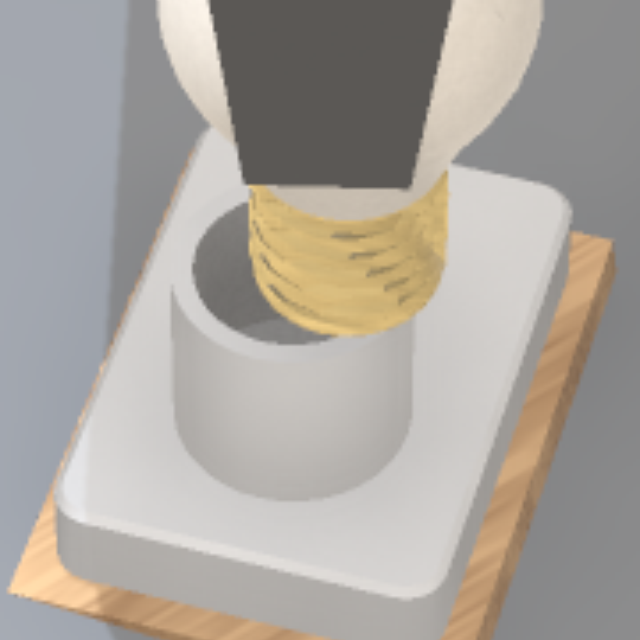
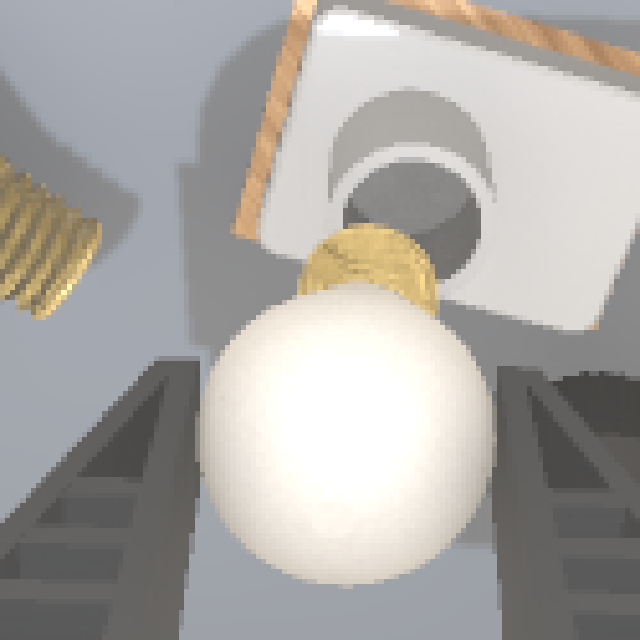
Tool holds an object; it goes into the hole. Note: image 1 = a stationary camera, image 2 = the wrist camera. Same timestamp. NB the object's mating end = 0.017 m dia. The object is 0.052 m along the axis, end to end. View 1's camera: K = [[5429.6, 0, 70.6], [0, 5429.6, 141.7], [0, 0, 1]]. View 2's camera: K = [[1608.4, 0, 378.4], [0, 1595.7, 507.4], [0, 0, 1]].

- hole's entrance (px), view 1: (292, 268)
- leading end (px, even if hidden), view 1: (348, 262)
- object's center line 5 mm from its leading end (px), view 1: (348, 226)
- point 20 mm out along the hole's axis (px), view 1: (292, 113)
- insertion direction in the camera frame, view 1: [0.03, 0.67, 0.74]
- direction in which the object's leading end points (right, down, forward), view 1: [0.04, 0.62, 0.78]
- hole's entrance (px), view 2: (412, 225)
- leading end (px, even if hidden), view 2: (369, 284)
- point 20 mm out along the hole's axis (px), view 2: (415, 297)
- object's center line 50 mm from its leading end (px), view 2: (335, 511)
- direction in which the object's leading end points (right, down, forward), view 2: [0.06, -0.56, 0.83]
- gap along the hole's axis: 0.69 cm
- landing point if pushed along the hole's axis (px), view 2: (369, 260)
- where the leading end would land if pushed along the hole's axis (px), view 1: (347, 314)
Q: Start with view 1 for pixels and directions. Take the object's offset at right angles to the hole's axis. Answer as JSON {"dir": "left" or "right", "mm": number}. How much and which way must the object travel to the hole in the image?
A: {"dir": "left", "mm": 4.8}
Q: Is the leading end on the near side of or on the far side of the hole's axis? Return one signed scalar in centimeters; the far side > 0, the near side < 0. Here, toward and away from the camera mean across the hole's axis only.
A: -0.52
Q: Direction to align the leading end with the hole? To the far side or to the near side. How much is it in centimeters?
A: far side, 0.52 cm
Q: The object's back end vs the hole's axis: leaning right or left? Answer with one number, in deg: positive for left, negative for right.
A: 0
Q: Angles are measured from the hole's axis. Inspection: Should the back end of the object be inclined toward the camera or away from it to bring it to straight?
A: The back end should be inclined 4° away from the camera.
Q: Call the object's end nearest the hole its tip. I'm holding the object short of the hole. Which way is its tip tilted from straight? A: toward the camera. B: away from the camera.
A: B
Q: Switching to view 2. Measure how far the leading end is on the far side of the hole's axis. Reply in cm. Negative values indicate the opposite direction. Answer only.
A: 0.46
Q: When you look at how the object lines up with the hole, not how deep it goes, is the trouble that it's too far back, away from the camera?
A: Yes
